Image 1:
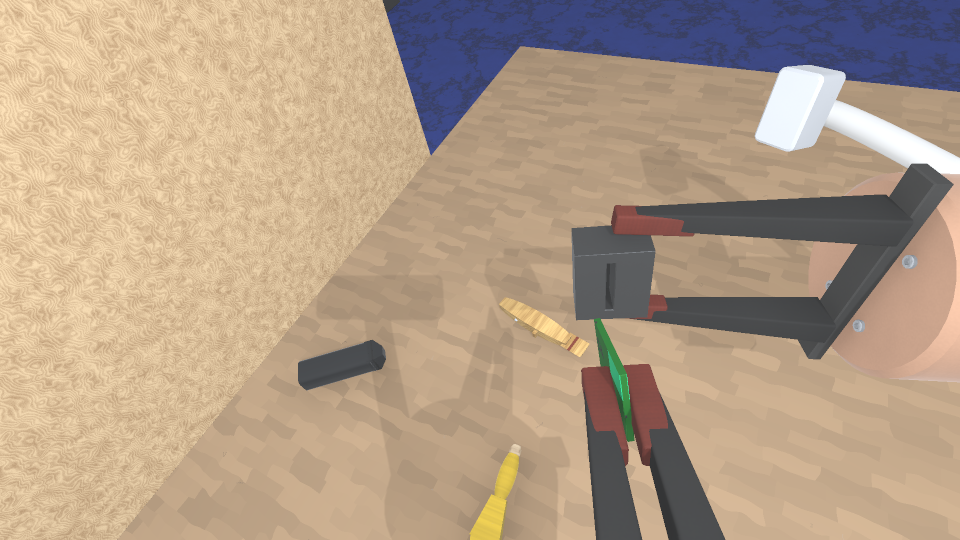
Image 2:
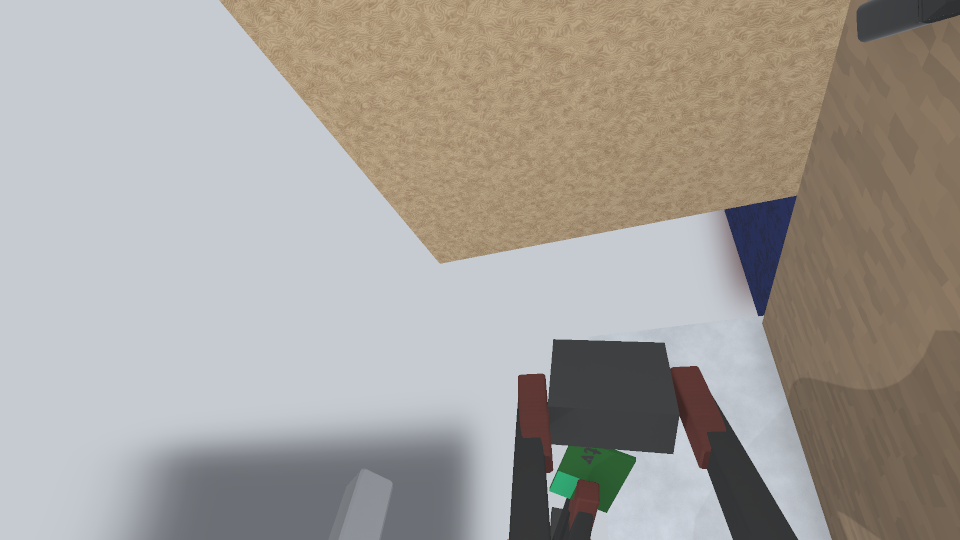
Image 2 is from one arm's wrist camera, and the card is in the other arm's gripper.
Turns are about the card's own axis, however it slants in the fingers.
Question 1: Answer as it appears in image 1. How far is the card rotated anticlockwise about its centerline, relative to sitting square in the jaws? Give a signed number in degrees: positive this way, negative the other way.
5
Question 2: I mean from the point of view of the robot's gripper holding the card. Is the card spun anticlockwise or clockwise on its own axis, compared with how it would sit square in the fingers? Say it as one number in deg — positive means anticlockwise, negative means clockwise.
5
